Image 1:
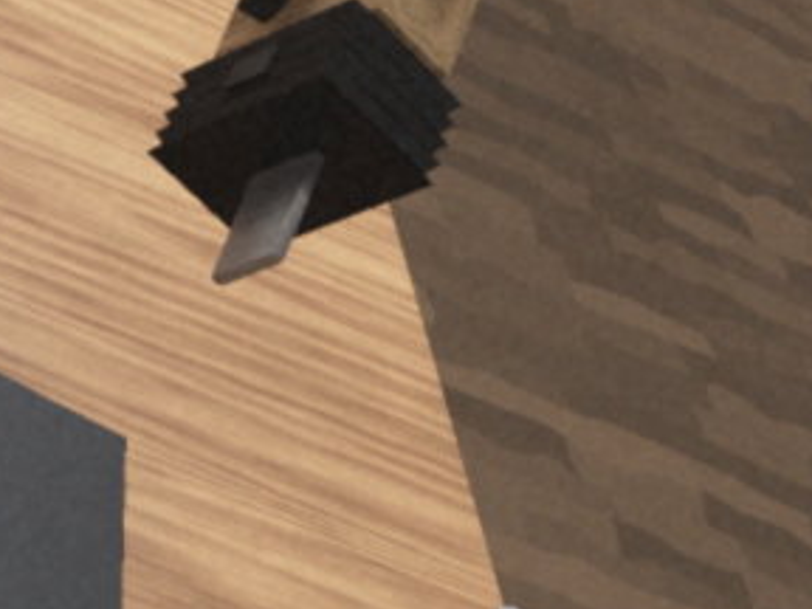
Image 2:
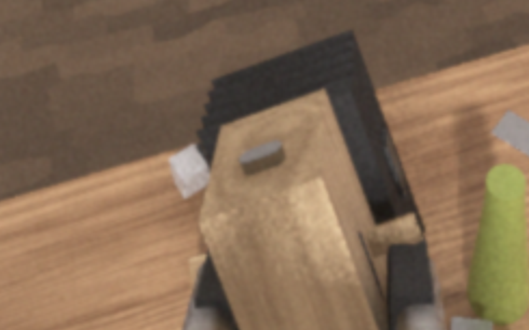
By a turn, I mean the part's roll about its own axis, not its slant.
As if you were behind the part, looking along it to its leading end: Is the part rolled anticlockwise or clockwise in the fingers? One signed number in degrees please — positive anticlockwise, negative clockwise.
20.2
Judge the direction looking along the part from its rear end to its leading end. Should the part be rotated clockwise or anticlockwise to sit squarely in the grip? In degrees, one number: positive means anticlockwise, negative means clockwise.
-20.2
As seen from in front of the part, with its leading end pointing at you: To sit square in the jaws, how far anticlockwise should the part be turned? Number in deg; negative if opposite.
20.2
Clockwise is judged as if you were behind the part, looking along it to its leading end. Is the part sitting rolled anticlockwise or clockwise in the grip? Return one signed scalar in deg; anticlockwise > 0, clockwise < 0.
20.2
